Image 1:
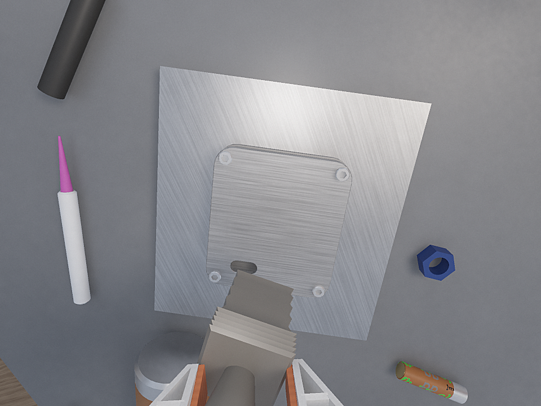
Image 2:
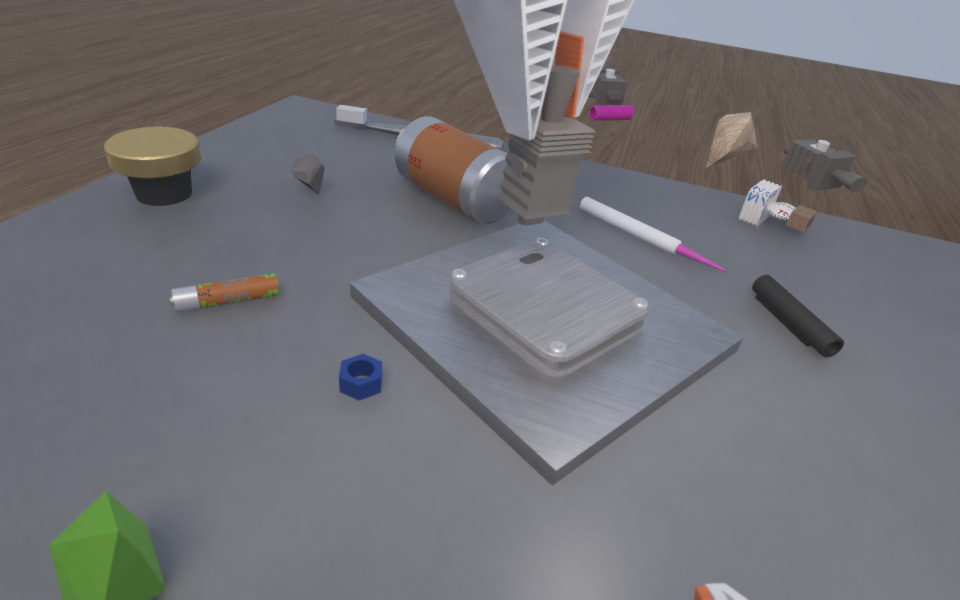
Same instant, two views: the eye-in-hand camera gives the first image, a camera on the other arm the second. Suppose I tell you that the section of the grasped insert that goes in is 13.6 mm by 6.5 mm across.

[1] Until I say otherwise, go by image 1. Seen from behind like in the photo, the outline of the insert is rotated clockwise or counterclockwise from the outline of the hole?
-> clockwise
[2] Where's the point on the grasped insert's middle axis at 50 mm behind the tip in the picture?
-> (237, 385)
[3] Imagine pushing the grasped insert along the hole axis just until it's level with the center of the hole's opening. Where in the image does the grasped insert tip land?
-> (264, 262)
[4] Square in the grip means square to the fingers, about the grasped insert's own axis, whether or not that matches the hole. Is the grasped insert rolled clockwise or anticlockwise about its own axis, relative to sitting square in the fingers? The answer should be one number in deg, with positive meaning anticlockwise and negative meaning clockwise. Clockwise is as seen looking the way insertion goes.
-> -19
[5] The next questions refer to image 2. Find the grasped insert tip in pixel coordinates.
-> (530, 221)
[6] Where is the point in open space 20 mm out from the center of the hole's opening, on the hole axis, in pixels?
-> (537, 222)
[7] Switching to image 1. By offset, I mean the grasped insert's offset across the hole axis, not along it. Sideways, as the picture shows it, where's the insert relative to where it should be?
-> Too far right
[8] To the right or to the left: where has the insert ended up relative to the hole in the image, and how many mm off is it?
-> To the right, 10.0 mm
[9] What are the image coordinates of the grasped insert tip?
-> (260, 290)
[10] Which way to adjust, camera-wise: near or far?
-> Far.
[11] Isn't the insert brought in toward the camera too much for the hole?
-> Yes
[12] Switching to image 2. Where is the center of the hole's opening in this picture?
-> (531, 258)
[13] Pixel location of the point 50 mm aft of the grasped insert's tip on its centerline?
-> (553, 111)
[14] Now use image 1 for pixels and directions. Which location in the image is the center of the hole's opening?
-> (243, 267)
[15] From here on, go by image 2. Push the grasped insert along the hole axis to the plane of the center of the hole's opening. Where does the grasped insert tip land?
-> (523, 268)
